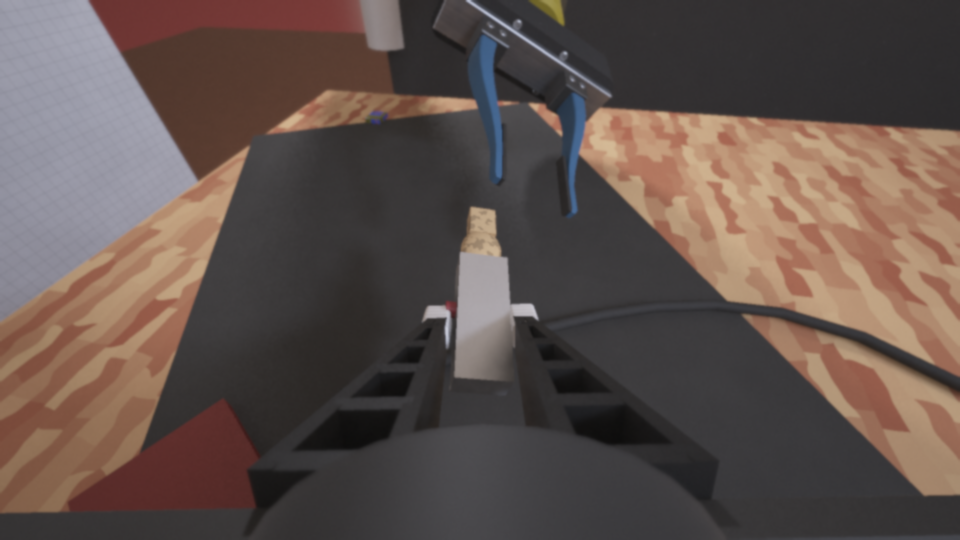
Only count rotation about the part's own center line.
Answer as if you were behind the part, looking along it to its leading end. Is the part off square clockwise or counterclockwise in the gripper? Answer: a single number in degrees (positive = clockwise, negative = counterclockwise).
11
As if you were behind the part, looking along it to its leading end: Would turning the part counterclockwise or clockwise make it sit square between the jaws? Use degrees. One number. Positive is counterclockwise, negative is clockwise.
11
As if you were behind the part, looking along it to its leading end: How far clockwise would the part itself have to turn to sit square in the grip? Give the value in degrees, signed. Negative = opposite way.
-11
